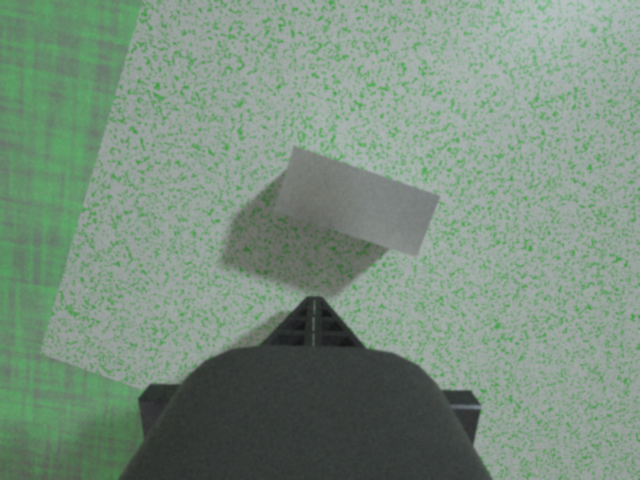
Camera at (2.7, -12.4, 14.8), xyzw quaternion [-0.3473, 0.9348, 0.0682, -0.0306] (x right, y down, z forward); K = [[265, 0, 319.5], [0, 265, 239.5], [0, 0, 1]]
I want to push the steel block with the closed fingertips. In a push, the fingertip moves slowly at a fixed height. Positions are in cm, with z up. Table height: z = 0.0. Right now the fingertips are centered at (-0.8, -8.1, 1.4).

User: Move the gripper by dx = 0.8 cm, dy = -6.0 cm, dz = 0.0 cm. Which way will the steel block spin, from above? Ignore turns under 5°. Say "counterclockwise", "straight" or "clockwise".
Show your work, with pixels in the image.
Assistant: The push goes from (314, 305) to (379, 210).
In the image, it goes mostly up.
The center of mass is at (352, 202).
The push's line passes right of the center of mass.
Pushing up, right of the center of mass, turns it counterclockwise.
Answer: counterclockwise

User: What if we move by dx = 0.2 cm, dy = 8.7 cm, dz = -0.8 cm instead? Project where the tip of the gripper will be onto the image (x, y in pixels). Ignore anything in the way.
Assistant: (216, 403)

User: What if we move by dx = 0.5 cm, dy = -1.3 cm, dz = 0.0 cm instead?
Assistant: (323, 282)
